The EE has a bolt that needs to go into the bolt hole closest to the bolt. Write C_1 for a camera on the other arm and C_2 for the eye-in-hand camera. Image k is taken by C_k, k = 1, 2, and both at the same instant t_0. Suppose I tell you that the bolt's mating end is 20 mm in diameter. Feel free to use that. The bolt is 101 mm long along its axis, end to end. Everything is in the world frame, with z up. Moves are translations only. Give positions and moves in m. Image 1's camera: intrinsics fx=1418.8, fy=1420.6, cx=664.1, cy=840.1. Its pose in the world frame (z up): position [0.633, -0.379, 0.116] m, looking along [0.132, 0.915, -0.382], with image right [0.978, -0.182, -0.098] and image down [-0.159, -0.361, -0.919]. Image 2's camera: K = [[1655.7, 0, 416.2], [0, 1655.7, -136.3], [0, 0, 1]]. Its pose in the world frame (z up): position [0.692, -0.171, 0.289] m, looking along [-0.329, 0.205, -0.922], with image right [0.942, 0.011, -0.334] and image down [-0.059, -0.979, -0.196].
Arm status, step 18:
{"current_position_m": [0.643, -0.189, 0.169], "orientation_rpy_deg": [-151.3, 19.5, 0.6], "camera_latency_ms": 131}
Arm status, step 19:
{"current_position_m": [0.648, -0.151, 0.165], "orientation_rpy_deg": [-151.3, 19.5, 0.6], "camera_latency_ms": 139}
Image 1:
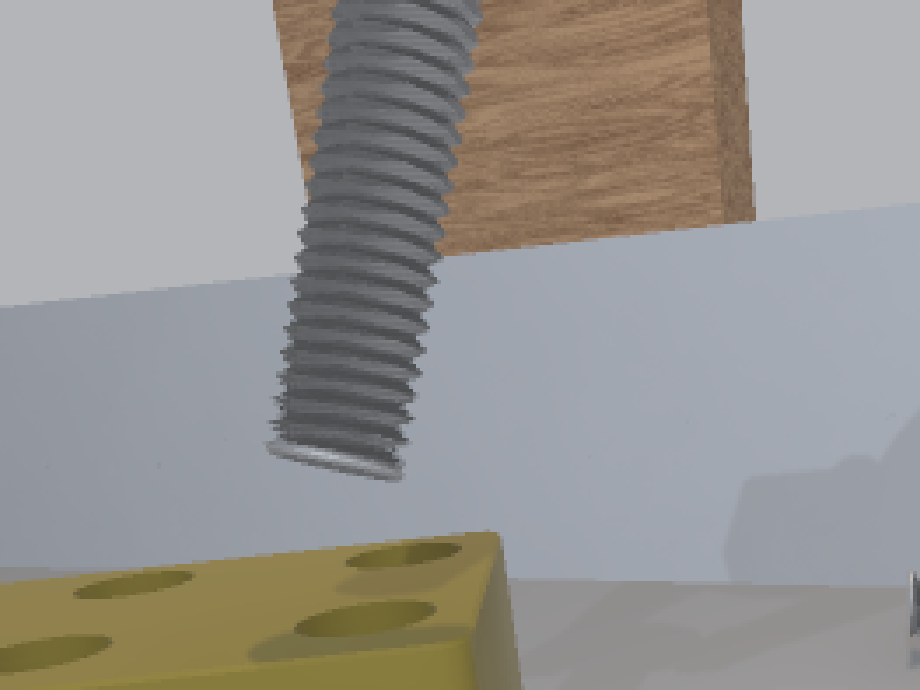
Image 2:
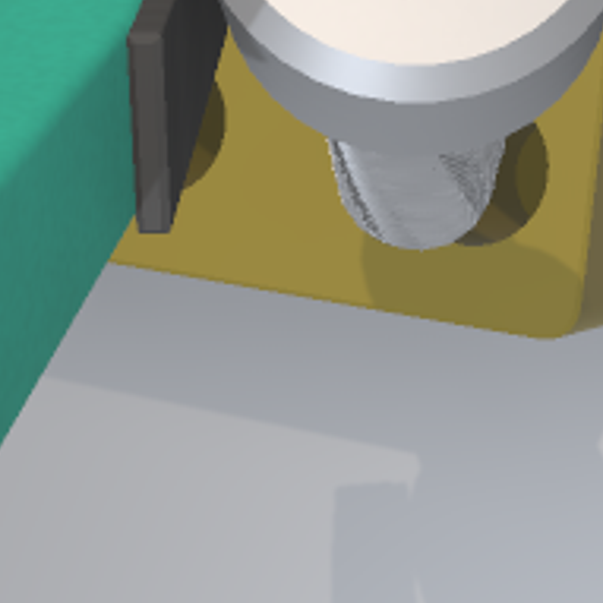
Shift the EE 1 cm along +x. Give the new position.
[0.658, -0.151, 0.165]
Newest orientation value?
[-151.3, 19.5, 0.6]
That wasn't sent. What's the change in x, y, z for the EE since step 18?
[0.005, 0.038, -0.004]
